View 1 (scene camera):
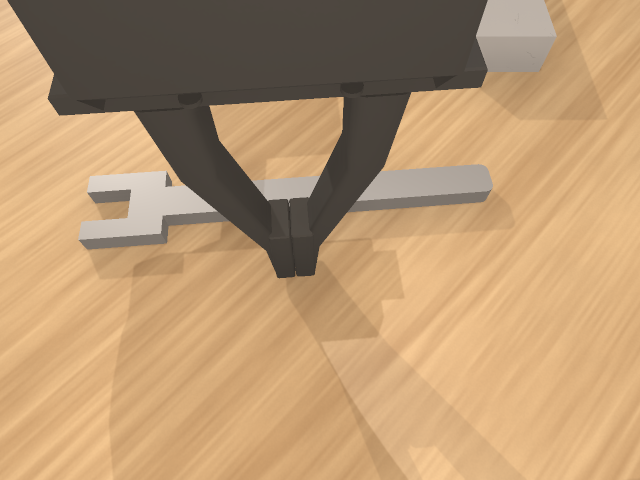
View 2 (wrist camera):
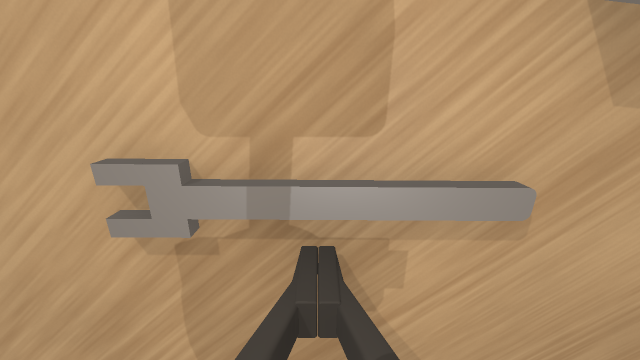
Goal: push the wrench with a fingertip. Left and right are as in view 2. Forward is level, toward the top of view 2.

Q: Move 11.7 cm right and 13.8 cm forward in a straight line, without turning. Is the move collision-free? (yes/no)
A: no
